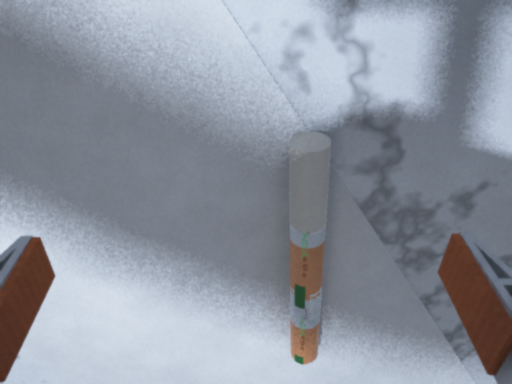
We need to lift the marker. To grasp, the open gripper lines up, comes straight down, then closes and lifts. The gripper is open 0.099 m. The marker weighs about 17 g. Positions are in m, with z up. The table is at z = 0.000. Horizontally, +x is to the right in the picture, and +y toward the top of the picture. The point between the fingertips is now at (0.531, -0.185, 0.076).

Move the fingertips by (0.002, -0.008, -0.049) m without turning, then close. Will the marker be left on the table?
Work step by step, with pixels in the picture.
Open fingertips: (112, 173) and (390, 171)
Their height above the table: 0.026 m
Way in: clear.
Between the pads: nothing. They close 0.010 m short of it.
Answer: Yes
